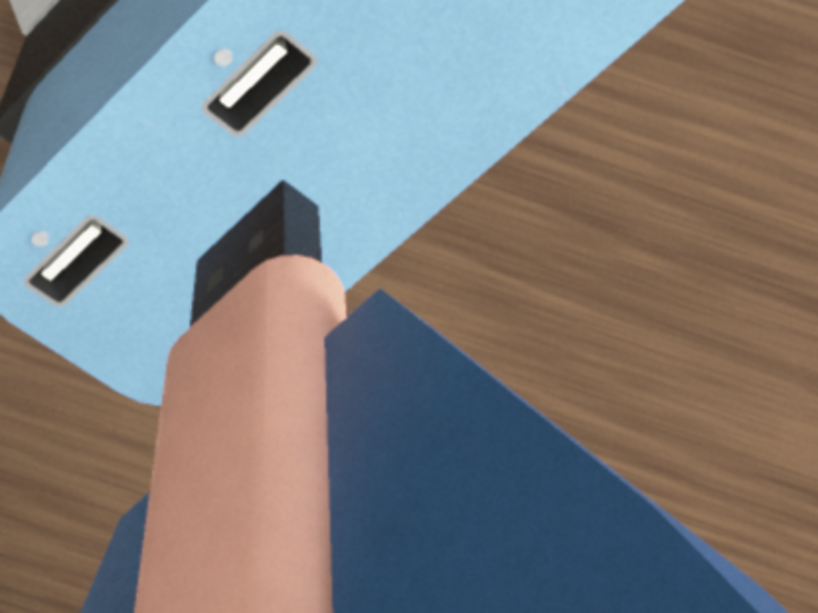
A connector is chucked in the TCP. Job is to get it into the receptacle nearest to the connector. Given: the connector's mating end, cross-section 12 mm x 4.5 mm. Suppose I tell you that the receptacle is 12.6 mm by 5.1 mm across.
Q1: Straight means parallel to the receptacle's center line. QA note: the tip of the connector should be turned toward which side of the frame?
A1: Left
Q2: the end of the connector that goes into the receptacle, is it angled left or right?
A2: right
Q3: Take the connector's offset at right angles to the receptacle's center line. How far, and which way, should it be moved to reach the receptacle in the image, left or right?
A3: 0.8 mm right
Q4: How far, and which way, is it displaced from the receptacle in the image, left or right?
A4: 0.8 mm left
